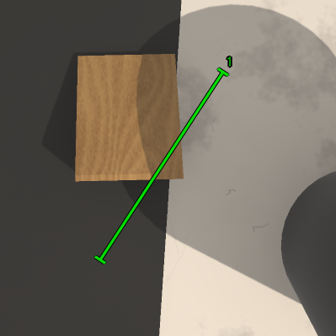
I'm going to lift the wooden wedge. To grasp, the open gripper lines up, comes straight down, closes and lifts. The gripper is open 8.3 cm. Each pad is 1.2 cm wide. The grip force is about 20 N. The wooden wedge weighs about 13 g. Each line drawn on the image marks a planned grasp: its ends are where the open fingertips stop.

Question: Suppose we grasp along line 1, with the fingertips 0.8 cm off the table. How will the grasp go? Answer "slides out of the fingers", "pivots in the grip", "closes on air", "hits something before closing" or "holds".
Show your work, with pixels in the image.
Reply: Open fingertips: [100, 259] and [222, 72]
Way in: clear.
The fingers overlap it by 1.4 cm from their tips.
They meet a corner or a slope.
That's too steep for friction to hold.
Answer: slides out of the fingers
